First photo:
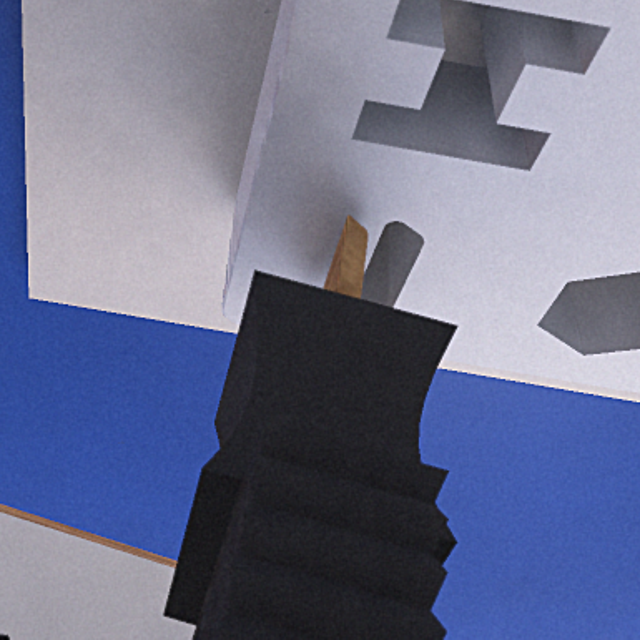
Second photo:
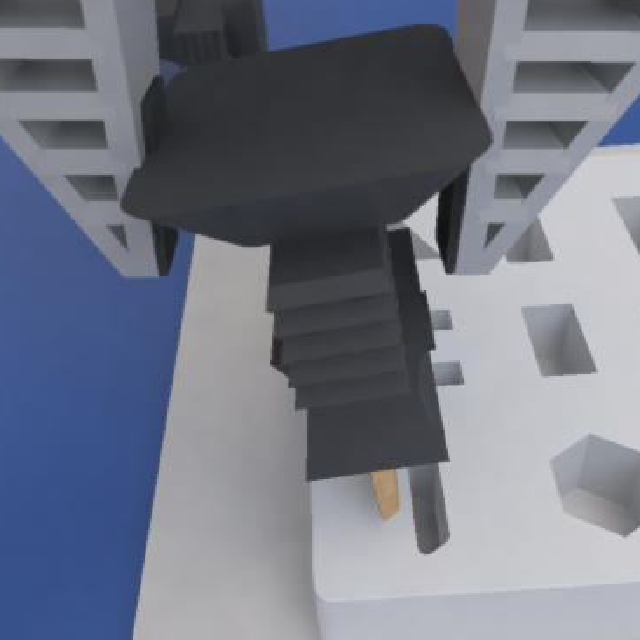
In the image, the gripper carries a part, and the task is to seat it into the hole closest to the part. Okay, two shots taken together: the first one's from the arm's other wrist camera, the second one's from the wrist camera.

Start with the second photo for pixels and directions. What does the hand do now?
Tilt the part's back end 8 deg right and 6 deg towards the camera, pivoting on its leading end. Move the part 6.8 mm right and 1.9 mm towards the camera. Then guide it straight in.
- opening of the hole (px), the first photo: (386, 275)
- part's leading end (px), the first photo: (341, 269)
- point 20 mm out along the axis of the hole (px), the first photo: (390, 414)
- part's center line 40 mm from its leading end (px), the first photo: (295, 573)
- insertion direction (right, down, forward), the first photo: [0.10, -0.69, 0.71]
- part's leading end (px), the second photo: (387, 475)
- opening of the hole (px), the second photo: (427, 494)
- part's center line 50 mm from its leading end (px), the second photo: (335, 238)
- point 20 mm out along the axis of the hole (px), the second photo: (429, 422)
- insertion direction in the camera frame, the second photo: [0.05, 0.78, 0.63]
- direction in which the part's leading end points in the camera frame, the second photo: [0.18, 0.83, 0.53]
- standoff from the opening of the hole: 2.4 mm
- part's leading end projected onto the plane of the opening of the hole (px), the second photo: (387, 483)
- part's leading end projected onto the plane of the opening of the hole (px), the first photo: (341, 254)

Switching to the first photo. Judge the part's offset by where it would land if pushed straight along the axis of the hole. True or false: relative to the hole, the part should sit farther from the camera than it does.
True

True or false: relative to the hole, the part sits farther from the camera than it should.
False

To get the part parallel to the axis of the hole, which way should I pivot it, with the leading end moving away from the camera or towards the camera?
towards

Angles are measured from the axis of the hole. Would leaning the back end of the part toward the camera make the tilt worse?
Yes
